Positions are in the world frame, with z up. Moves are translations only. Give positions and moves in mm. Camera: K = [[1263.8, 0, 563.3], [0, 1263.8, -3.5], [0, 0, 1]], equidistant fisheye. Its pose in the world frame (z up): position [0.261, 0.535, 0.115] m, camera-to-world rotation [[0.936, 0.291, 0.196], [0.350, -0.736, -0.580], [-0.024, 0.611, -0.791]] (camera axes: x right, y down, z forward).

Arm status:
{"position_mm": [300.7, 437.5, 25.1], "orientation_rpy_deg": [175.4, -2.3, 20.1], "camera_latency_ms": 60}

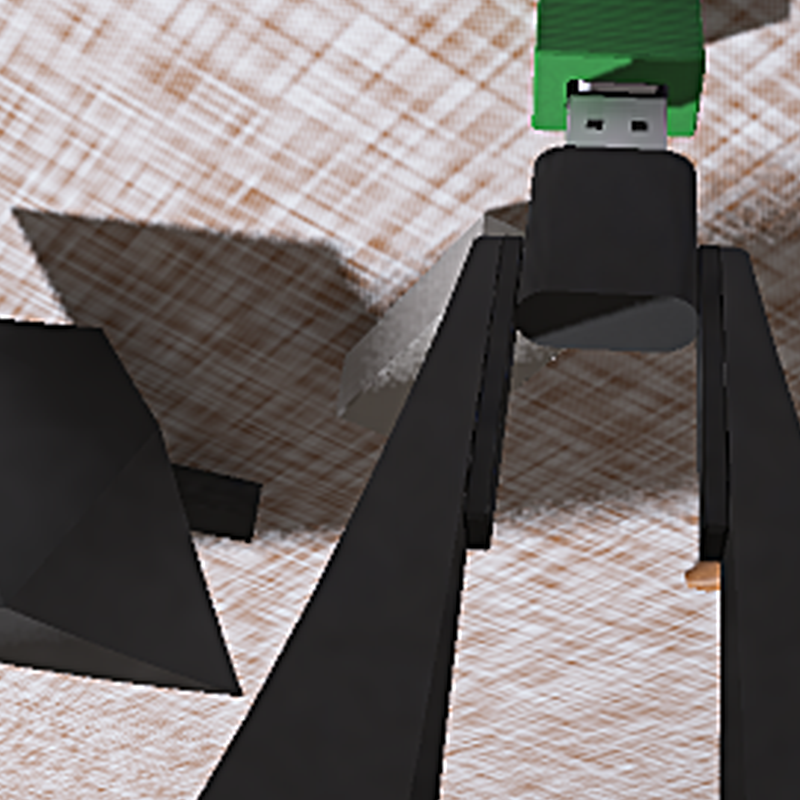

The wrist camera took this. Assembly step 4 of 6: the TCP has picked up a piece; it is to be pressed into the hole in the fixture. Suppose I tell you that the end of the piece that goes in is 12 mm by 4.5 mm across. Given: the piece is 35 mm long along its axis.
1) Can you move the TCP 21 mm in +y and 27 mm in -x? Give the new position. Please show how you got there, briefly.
Now at [300.7, 437.5, 25.1]
Move by [-27.0, 21.0, 0.0]
x: 300.7 - 27.0 = 273.7
y: 437.5 + 21.0 = 458.5
z: 25.1 + 0.0 = 25.1
Answer: [273.7, 458.5, 25.1]
